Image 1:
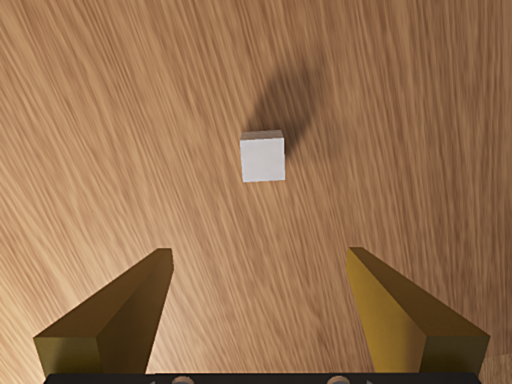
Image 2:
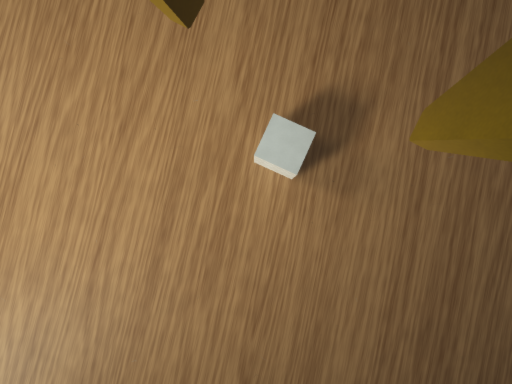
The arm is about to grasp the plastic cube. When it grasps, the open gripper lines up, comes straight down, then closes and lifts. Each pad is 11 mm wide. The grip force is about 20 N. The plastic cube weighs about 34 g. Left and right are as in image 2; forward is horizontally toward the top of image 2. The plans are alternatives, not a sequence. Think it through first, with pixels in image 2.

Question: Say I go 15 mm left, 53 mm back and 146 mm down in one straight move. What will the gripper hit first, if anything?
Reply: Path of the gripper's tip: [305, 69] to [255, 222]
Height above the table: 165 mm to 19 mm
Nothing is in the way.
Answer: Nothing

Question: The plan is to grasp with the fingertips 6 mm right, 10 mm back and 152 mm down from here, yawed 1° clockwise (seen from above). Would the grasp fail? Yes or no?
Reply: Open fingertips: [241, 144] and [324, 189]
Their height above the table: 13 mm
Way in: clear.
The fingers overlap it by 21 mm from their tips.
Width at the pads: 34 mm
Once gripped, the pads press on it head-on.
Weight: about 34 g
Center of mass: [283, 148], 14 mm horizontally from the middle of where it's gripped
The pads can hold that.
Answer: No

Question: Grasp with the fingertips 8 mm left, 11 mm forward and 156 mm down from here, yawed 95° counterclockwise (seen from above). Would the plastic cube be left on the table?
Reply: Open fingertips: [247, 185] and [282, 99]
Their height above the table: 9 mm
Way in: clear.
The fingers overlap it by 25 mm from their tips.
Width at the pads: 33 mm
Once gripped, the pads press on it head-on.
Weight: about 34 g
Center of mass: [283, 148], 15 mm horizontally from the middle of where it's gripped
The pads can hold that.
Answer: No.

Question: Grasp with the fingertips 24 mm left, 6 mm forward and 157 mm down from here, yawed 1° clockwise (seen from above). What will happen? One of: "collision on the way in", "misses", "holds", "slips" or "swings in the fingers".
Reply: Open fingertips: [204, 127] and [285, 170]
Their height above the table: 8 mm
Way in: a finger hits the plastic cube at [297, 164].
Answer: collision on the way in

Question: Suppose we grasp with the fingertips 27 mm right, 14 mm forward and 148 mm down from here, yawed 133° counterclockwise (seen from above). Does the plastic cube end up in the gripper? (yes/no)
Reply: Open fingertips: [297, 90] and [324, 182]
Their height above the table: 17 mm
Way in: clear.
The fingers overlap it by 17 mm from their tips.
They meet a corner or a slope.
That's too steep for friction to hold.
Answer: no

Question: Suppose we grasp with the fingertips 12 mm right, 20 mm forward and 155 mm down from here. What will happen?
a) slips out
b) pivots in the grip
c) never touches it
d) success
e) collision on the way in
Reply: Open fingertips: [249, 109] and [332, 151]
Their height above the table: 10 mm
Way in: clear.
The fingers overlap it by 24 mm from their tips.
Width at the pads: 33 mm
Once gripped, the pads press on it head-on.
Weight: about 34 g
Center of mass: [283, 148], 16 mm horizontally from the middle of where it's gripped
The pads can hold that.
Answer: d
